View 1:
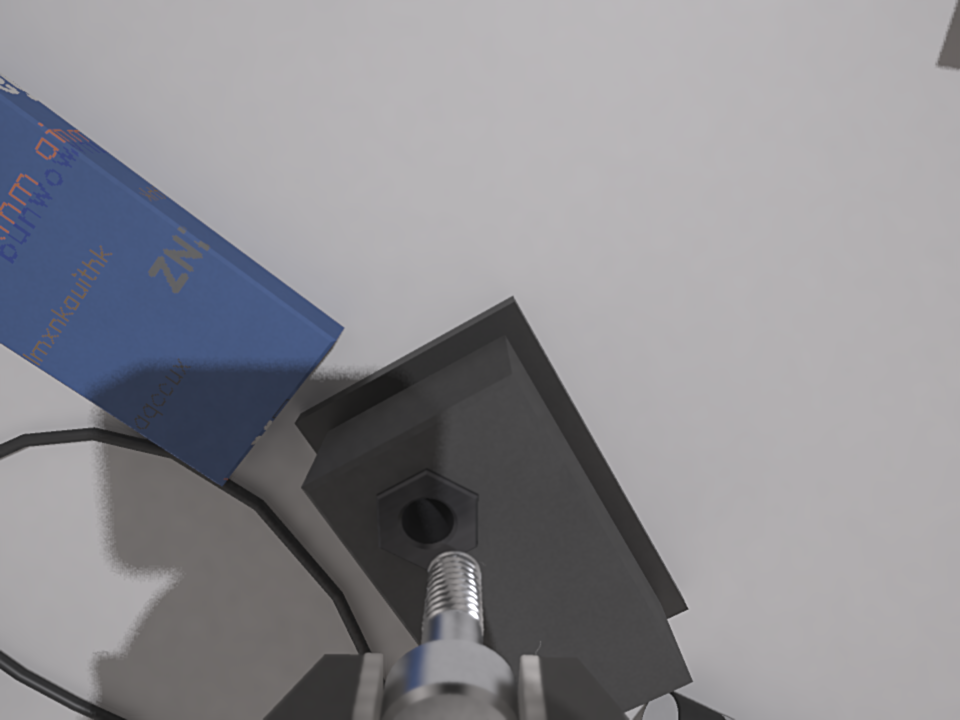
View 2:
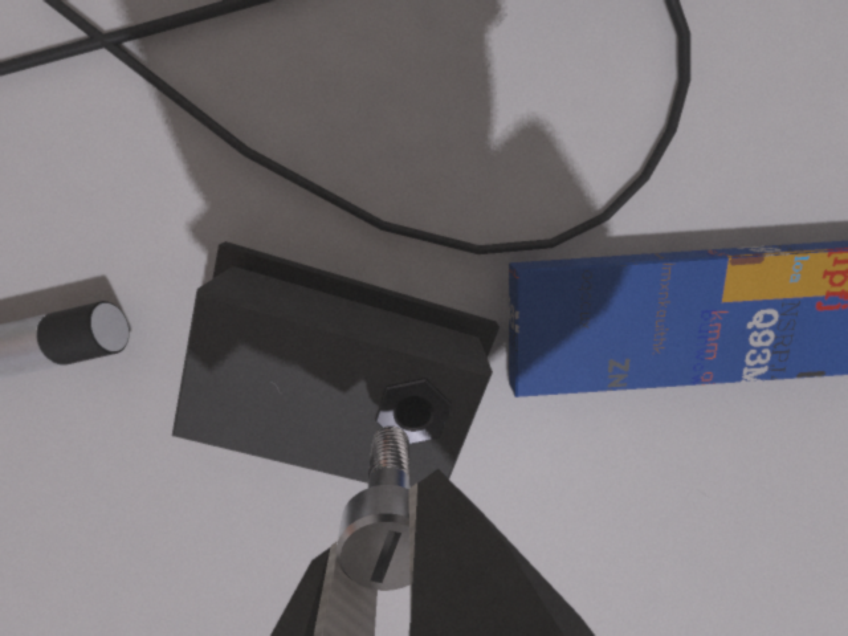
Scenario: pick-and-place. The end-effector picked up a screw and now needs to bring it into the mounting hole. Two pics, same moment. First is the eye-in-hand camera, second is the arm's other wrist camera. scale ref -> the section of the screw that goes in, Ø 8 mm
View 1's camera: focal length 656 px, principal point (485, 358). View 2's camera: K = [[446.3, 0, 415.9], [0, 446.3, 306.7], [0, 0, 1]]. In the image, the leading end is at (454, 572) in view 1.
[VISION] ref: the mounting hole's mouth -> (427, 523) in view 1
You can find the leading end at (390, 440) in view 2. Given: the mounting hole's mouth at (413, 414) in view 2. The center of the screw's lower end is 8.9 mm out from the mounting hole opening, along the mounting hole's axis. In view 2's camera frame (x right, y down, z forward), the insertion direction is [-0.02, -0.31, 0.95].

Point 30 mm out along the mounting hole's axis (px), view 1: (412, 667)
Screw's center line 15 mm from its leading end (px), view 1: (452, 646)
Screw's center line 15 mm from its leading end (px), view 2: (388, 490)
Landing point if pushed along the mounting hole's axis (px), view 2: (391, 418)
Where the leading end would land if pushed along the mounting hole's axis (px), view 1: (455, 538)
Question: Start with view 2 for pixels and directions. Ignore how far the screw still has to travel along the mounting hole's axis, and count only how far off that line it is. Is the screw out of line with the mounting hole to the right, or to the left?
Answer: left
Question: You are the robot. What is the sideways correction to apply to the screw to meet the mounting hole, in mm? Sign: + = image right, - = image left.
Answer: +5.0 mm
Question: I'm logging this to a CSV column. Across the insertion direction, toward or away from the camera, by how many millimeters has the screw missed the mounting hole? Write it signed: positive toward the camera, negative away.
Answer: -1.1
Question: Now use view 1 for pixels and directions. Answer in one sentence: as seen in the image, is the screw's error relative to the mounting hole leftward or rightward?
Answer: Its error is rightward.
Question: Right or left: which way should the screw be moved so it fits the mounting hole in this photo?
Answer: left
